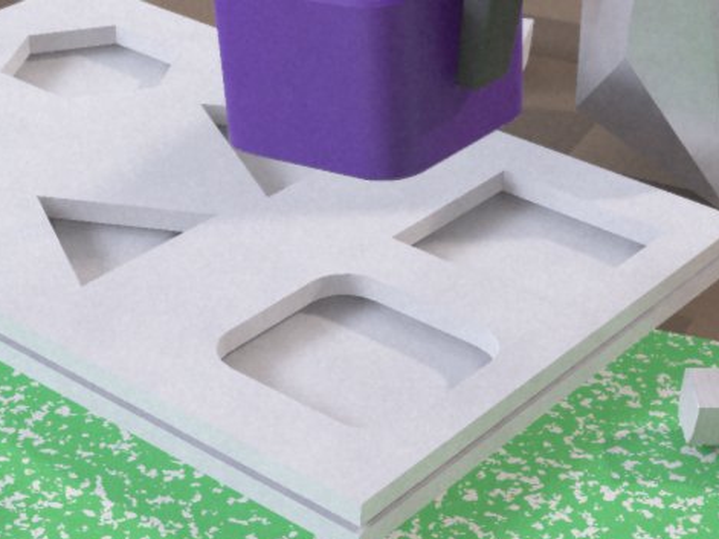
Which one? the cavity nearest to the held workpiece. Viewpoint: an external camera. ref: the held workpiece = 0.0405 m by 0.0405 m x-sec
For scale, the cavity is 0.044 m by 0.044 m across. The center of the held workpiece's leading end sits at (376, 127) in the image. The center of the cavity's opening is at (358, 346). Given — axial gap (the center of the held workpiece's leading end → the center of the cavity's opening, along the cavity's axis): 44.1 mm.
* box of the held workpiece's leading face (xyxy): [218, 77, 534, 187]
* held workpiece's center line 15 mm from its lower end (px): (370, 40)
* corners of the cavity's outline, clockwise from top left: (195, 350), (340, 263), (518, 341), (378, 441)
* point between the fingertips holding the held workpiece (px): (367, 38)
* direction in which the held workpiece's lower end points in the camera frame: [0.10, 0.81, 0.58]
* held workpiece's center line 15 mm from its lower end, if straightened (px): (381, 43)
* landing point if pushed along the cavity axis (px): (362, 344)

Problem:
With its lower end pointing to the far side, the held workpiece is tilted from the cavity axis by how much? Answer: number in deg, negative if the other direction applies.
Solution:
-5

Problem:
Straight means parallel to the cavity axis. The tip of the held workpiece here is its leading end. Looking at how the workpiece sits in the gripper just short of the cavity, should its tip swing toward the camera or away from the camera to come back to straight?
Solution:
Its tip should swing 5° away from the camera.

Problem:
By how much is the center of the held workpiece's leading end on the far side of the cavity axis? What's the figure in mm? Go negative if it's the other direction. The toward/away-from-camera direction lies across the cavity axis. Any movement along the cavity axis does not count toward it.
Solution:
+0.5

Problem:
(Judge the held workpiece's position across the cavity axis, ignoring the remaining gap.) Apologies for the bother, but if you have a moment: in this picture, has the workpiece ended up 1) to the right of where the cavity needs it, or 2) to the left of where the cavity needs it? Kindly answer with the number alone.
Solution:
1

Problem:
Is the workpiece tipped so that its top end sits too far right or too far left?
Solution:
left

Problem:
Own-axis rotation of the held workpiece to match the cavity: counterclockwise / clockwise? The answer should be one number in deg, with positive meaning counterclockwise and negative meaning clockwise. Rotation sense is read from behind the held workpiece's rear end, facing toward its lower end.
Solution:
0
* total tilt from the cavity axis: 8 degrees
